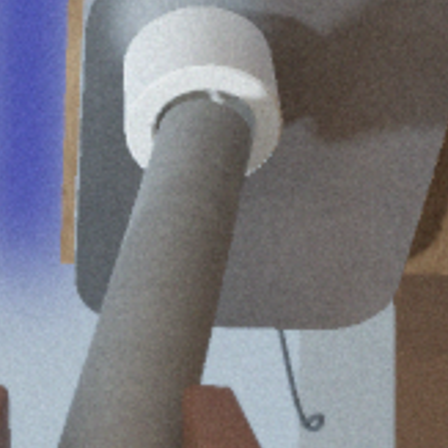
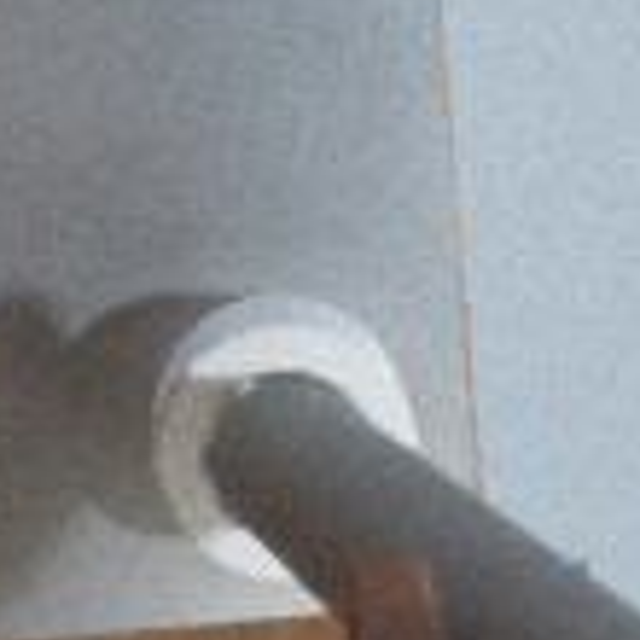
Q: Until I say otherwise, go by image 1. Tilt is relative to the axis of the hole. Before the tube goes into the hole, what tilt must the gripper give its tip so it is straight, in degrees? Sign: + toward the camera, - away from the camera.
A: +4°
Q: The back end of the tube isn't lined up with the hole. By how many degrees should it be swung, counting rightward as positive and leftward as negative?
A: +13°
